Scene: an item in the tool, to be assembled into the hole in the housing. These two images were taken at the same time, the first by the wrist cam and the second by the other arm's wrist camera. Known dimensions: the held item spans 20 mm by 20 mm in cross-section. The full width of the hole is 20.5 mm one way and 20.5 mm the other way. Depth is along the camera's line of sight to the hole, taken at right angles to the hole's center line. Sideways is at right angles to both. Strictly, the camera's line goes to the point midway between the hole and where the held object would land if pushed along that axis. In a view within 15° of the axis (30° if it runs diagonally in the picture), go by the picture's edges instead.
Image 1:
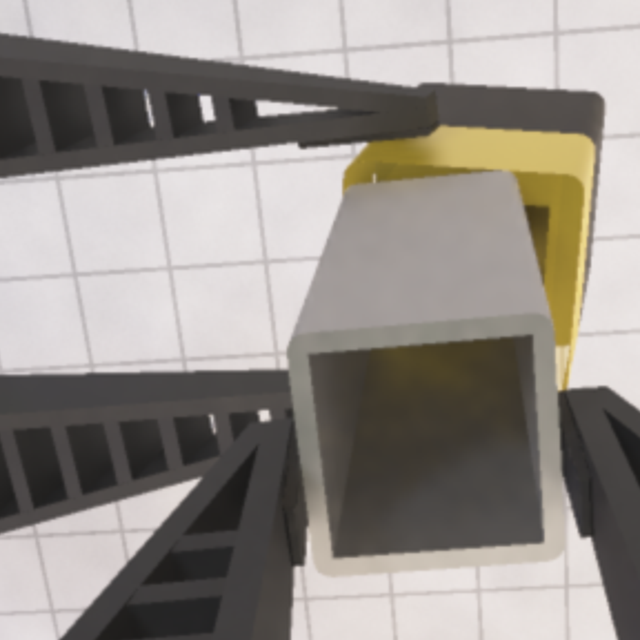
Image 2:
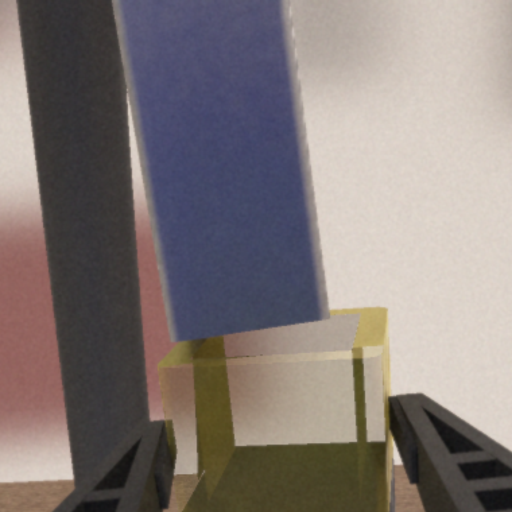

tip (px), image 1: [435, 264]
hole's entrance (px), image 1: [457, 286]
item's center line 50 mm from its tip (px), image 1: [431, 393]
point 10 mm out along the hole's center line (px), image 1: [445, 313]
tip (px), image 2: [253, 324]
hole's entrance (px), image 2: [280, 334]
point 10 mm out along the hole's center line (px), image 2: [274, 259]
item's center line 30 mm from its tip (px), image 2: [217, 83]
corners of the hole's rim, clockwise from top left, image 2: [221, 321], [360, 313], [351, 350], [190, 359]
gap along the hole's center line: 2.1 mm
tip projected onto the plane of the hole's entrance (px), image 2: [254, 340]
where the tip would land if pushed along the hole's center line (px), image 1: [438, 259]
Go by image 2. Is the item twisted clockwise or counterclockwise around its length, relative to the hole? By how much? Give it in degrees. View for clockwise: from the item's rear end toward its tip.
counterclockwise, 8°
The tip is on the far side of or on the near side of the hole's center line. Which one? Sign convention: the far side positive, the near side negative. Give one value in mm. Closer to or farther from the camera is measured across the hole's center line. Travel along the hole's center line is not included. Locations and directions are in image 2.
-1.8
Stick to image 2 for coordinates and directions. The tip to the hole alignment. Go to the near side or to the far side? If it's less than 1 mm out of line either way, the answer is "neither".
far side
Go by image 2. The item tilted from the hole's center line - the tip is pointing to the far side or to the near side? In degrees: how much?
near side, 9°
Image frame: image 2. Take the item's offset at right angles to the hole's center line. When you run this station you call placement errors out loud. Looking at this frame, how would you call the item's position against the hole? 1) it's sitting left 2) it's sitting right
1
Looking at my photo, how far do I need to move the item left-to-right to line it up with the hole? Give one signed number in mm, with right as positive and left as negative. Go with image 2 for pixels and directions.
+3.5 mm
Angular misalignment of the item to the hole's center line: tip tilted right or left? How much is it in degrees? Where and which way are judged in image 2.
right, 3°
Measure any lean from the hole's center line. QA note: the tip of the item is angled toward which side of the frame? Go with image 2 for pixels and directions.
Right
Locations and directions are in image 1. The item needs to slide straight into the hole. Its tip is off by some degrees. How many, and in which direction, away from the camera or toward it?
7 degrees, away from the camera.
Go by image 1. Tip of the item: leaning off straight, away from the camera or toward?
Away
